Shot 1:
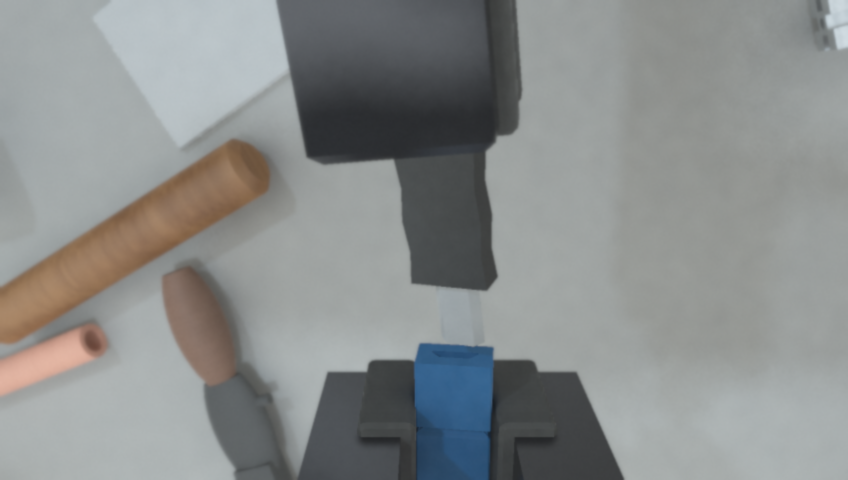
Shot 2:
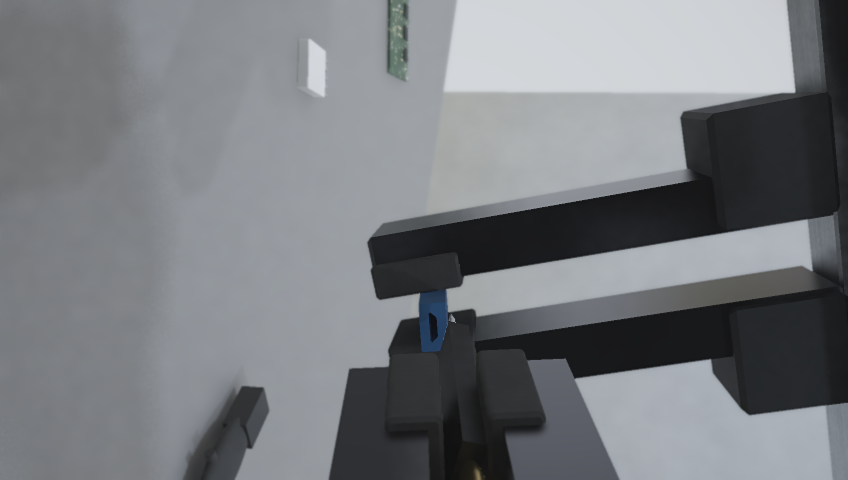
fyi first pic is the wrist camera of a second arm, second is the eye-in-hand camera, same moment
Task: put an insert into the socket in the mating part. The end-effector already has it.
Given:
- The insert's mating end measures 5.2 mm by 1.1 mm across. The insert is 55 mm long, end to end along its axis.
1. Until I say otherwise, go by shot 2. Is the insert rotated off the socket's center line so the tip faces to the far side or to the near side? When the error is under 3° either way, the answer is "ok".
near side
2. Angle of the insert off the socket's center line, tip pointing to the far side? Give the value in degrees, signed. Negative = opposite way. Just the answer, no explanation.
-6
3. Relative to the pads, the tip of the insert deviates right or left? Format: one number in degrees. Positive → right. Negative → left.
0
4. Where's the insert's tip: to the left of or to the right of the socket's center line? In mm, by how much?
2.8 mm right
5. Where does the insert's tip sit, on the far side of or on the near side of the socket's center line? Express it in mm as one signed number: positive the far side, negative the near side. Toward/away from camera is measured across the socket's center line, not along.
-1.2
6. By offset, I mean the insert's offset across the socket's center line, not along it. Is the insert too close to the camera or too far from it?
Too close
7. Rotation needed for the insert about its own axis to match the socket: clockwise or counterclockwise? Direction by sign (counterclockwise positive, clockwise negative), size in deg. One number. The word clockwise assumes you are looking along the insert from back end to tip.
19
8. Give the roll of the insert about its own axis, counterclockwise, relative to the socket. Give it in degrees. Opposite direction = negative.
-19
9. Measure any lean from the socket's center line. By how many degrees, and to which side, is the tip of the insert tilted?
3° to the left
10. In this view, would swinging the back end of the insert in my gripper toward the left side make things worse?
No
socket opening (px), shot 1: (454, 354)
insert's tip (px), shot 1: (461, 342)
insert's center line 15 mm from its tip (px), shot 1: (446, 217)
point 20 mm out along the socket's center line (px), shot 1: (456, 191)
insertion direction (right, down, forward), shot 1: [0.01, 0.93, 0.36]
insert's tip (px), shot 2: (449, 327)
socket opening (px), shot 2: (433, 327)
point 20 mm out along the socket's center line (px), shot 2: (430, 370)
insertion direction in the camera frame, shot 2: [0.03, -0.20, 0.98]
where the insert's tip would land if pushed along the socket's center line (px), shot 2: (449, 321)
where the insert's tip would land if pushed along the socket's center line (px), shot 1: (461, 368)
